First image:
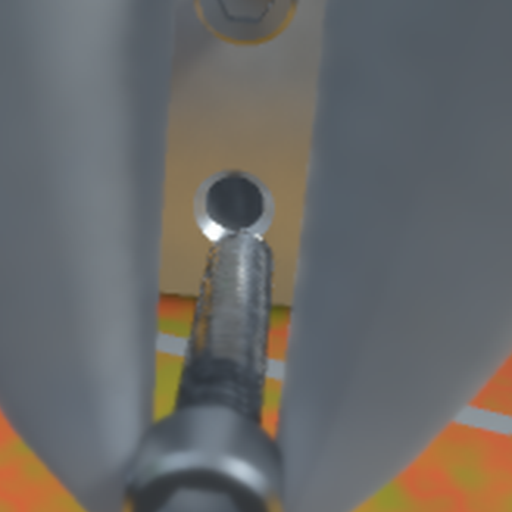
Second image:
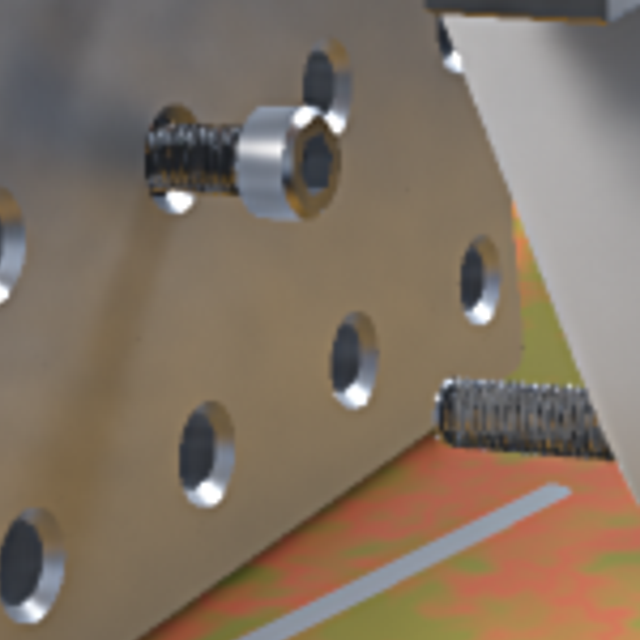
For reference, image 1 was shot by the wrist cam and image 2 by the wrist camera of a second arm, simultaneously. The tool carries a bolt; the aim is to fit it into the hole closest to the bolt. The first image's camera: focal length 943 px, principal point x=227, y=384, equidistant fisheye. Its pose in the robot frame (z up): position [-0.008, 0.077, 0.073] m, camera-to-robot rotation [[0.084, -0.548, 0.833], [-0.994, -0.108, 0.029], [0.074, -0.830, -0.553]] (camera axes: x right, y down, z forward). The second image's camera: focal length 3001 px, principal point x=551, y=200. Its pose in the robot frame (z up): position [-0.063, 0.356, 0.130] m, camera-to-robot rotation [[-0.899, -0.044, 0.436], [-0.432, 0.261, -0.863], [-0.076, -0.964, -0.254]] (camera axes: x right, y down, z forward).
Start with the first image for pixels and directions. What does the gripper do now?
Shift the bolt 2.1 mm to the left and 6.6 mm away from the viewer. Then push it straight in.
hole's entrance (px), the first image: x=233, y=207
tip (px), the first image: x=241, y=259
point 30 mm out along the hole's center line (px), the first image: x=215, y=303
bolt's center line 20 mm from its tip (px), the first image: x=227, y=348
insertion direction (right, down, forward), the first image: [0.08, -0.55, 0.83]
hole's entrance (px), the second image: x=207, y=453
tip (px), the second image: x=449, y=412
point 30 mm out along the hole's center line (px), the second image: x=438, y=474
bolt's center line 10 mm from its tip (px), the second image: x=530, y=418
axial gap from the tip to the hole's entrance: 30.6 mm
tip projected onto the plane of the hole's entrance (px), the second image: x=213, y=392
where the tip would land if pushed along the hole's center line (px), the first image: x=255, y=169
